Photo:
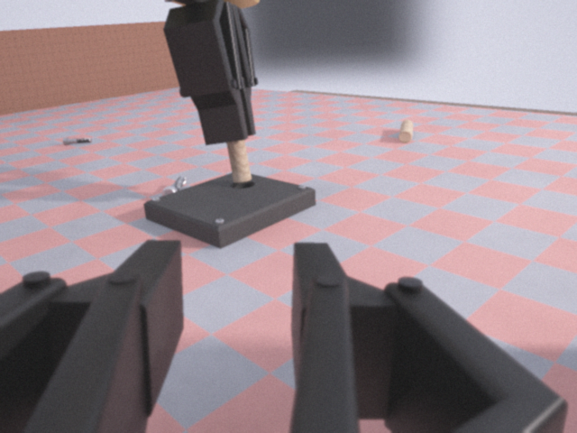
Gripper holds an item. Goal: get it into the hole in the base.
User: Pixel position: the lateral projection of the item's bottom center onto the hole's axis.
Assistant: (242, 181)
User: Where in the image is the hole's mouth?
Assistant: (242, 184)
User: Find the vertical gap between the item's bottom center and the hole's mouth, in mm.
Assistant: 2.4
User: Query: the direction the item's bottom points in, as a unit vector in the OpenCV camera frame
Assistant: [0.15, 0.95, 0.26]
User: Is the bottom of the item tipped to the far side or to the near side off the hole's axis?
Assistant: near side
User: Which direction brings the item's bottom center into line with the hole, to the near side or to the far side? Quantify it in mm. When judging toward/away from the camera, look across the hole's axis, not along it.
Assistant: 0.1 mm to the far side
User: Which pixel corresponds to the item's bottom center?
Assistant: (242, 181)
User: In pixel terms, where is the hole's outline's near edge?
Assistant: (243, 187)
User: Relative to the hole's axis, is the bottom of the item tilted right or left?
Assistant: right
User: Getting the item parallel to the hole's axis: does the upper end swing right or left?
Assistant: right
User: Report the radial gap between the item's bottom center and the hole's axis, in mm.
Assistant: 0.2
